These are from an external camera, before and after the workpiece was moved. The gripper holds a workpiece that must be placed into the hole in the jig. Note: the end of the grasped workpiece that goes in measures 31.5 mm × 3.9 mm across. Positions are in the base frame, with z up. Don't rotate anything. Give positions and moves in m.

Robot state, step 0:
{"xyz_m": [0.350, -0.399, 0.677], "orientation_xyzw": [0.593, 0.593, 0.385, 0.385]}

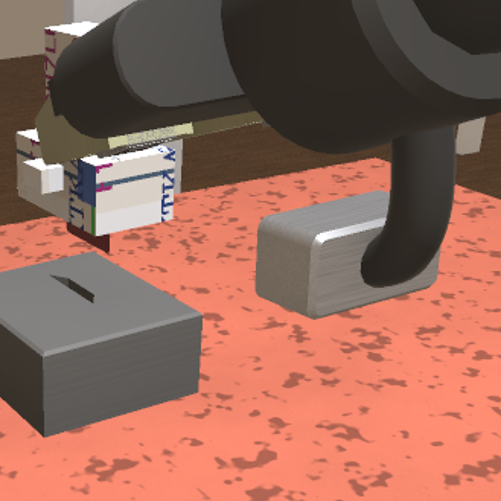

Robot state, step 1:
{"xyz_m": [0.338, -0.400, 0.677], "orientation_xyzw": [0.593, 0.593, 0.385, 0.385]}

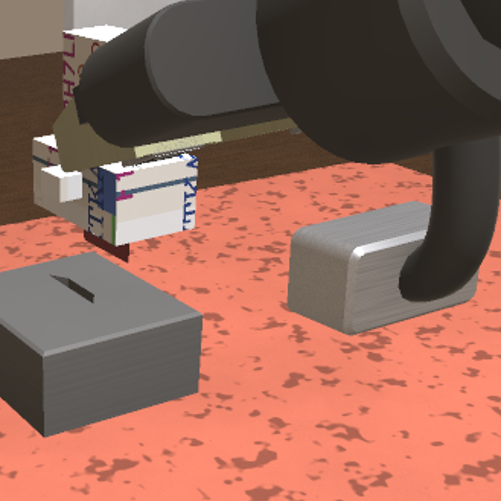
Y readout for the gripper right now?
-0.400

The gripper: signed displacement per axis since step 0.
[-0.012, -0.001, 0.000]

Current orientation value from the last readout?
[0.593, 0.593, 0.385, 0.385]
